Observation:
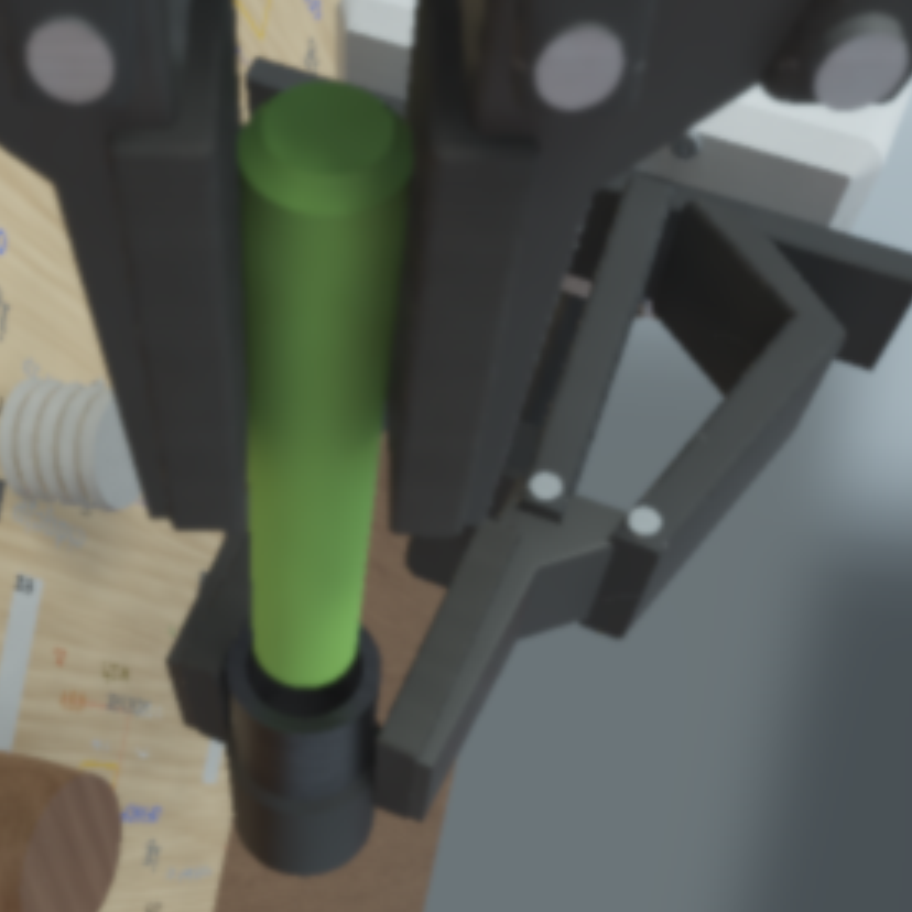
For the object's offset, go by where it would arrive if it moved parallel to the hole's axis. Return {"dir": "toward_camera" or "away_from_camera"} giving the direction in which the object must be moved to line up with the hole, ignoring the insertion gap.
{"dir": "away_from_camera"}

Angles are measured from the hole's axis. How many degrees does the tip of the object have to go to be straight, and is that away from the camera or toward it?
4°, toward the camera
